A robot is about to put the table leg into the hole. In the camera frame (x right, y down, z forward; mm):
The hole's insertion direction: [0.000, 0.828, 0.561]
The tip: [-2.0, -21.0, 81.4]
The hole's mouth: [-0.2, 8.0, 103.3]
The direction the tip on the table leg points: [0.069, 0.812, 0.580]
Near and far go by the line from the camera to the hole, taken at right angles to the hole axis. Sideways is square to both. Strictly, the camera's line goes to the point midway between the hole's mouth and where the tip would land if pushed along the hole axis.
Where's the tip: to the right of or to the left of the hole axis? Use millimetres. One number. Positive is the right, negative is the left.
-2
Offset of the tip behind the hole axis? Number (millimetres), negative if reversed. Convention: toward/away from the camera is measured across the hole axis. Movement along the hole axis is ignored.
-2
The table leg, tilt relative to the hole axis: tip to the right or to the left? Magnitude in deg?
4° right
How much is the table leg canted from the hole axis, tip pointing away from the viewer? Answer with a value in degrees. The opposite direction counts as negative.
1
